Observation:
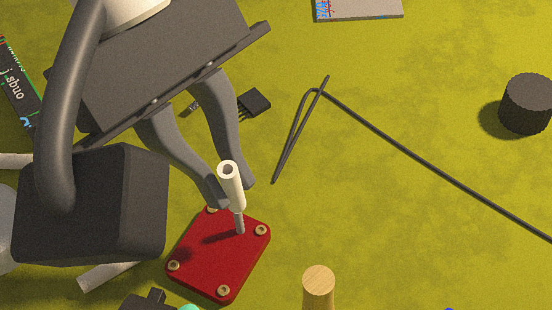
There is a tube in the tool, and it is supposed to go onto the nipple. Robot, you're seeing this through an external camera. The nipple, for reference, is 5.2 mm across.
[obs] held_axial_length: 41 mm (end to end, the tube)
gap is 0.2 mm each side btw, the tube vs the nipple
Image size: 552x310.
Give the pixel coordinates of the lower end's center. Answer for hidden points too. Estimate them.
(237, 204)

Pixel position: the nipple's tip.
(237, 210)

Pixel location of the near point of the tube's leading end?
(238, 212)

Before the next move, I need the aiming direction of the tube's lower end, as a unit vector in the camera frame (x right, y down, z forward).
[0.06, 0.47, 0.88]

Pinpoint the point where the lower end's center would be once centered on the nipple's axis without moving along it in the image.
(235, 199)

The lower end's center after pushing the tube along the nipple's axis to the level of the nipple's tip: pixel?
(239, 215)

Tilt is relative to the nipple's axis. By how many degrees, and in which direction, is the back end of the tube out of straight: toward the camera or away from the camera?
7°, toward the camera

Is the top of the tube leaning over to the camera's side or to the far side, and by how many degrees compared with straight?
To the camera's side, 7 degrees.

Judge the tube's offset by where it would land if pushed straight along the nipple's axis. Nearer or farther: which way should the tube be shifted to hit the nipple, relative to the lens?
Farther

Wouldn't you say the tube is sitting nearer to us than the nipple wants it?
Yes
